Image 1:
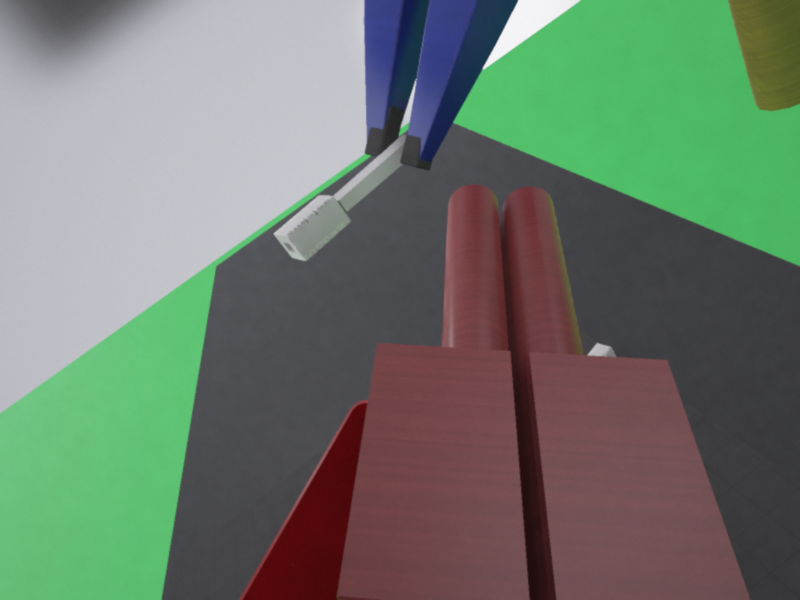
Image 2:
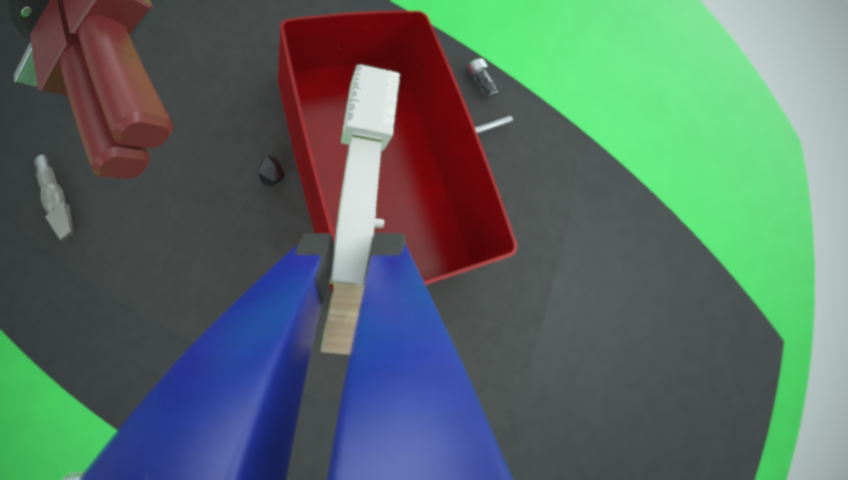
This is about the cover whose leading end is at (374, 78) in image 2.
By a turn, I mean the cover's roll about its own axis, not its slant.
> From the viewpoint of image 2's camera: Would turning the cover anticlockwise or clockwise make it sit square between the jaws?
anticlockwise
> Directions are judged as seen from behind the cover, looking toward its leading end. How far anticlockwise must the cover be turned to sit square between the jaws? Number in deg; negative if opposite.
18.8
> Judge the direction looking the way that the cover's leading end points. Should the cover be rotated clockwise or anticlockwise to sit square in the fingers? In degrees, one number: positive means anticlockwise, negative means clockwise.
18.8
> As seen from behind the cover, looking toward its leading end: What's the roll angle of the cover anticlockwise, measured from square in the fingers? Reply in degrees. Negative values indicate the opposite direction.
-18.8
